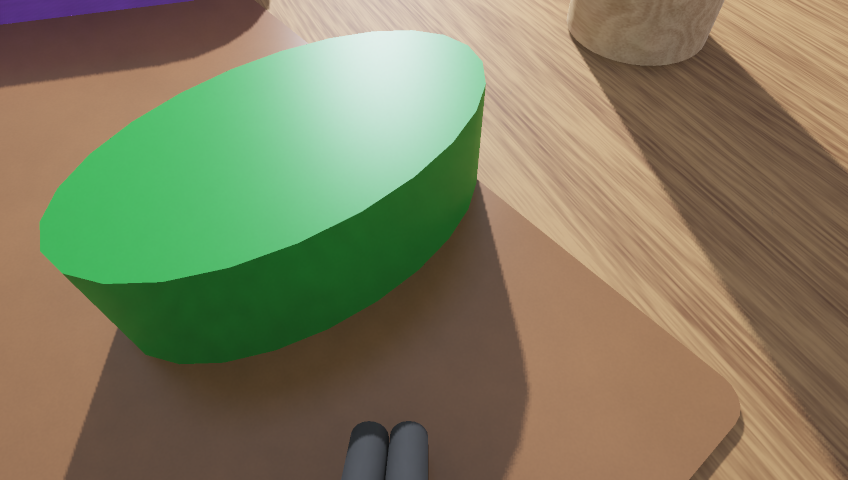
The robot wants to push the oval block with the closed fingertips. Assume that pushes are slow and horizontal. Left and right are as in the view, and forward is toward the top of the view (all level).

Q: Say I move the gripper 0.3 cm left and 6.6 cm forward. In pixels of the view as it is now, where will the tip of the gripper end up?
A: [389, 223]

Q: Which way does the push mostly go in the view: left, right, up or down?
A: up

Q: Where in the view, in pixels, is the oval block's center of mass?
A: [304, 185]

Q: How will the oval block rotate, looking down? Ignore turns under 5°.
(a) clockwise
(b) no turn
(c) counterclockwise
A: c
